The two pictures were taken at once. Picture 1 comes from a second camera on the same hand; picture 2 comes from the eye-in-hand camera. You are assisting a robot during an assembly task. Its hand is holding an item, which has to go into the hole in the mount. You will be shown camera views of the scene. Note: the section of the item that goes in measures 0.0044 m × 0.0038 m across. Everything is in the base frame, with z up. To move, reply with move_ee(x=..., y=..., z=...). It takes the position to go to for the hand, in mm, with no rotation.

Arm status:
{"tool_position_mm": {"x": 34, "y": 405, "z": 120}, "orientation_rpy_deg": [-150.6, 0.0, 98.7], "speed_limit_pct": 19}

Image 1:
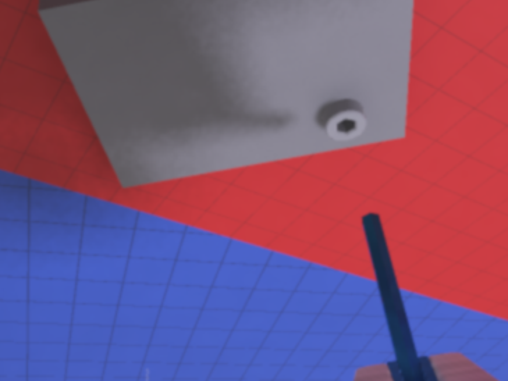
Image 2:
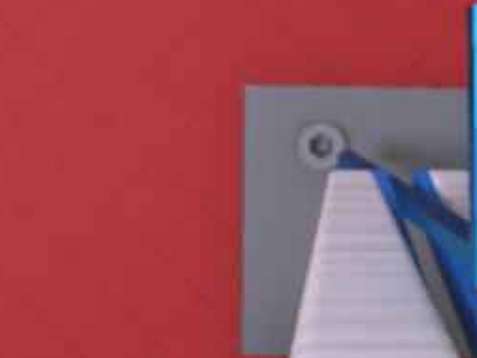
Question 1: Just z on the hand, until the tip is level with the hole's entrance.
move_ee(x=34, y=405, z=92)
